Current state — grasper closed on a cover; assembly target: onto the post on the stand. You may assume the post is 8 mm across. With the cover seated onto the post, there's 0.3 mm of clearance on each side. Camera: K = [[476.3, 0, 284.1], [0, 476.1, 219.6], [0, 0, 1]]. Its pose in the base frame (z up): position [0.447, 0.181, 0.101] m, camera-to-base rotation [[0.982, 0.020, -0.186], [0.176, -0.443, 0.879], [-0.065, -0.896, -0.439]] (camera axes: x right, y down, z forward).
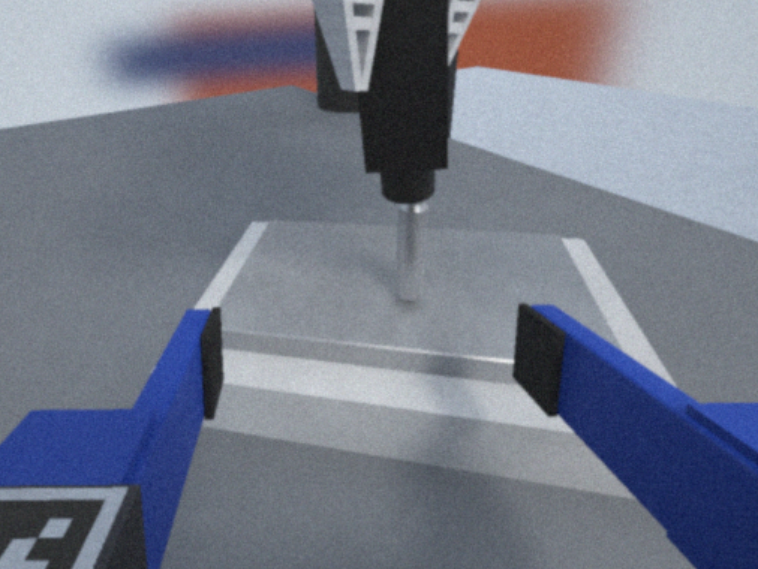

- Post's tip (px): (413, 201)
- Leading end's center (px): (408, 191)
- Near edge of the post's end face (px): (413, 205)
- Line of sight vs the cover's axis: 59°
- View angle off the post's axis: 66°
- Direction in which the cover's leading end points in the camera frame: [0.18, 0.83, 0.53]
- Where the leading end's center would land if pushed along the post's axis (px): (406, 216)

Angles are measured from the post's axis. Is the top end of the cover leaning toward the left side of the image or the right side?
Left side

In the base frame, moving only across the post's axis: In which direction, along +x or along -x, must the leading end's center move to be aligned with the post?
+x

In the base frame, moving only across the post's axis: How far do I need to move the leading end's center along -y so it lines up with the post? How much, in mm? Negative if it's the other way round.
-9

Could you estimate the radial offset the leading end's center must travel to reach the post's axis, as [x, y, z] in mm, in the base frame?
[2.3, 9.2, 0.0]

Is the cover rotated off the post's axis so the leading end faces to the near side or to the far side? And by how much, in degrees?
Far side, 8°

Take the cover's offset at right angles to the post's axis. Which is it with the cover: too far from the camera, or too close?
Too close to the camera, 9 mm.

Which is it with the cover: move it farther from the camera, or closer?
Move it farther from the camera, 9 mm.

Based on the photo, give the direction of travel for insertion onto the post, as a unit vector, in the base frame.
[0.00, 0.00, -1.00]
